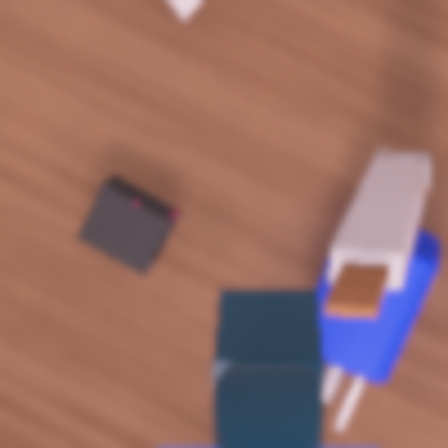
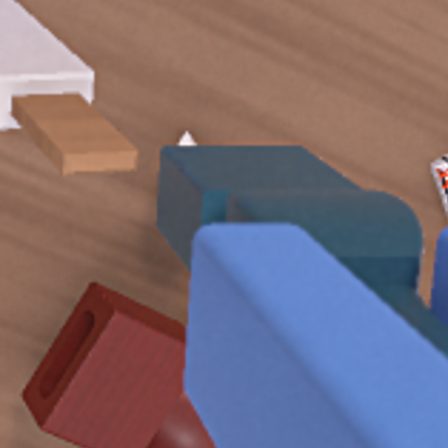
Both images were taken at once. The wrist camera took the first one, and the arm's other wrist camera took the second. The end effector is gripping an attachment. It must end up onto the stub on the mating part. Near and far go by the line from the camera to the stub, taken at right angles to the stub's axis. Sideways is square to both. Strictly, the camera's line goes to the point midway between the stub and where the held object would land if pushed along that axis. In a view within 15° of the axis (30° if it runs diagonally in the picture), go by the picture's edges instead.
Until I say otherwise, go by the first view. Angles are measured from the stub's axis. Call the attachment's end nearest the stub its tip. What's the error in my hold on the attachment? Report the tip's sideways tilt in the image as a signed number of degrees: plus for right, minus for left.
-12°

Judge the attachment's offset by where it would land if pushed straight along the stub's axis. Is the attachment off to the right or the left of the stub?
It's off to the left.

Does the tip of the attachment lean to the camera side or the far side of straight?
It leans to the camera side, by 4°.

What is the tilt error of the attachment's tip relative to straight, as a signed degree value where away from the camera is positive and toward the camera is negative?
-4°

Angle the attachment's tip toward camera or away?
away
